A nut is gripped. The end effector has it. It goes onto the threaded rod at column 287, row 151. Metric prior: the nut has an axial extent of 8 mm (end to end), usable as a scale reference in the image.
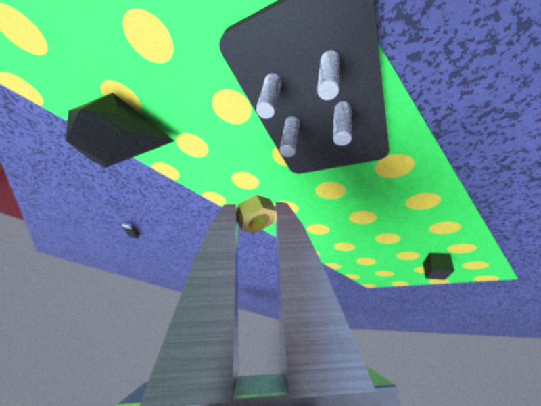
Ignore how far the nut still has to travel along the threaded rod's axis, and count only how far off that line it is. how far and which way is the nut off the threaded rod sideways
12.2 mm left

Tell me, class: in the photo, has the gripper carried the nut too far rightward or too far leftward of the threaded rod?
It has carried it too far leftward.

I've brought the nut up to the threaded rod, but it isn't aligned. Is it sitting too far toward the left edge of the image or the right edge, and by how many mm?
The left edge, 12.2 mm

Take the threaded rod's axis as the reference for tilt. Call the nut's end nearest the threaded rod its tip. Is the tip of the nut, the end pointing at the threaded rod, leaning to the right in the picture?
No

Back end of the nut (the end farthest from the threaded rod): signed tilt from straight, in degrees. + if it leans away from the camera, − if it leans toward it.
-10°

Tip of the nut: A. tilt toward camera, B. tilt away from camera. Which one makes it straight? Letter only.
A

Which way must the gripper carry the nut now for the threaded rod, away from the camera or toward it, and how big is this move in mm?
Away from the camera, 8.6 mm.

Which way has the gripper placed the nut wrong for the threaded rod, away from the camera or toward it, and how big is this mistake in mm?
Toward the camera, 8.6 mm.
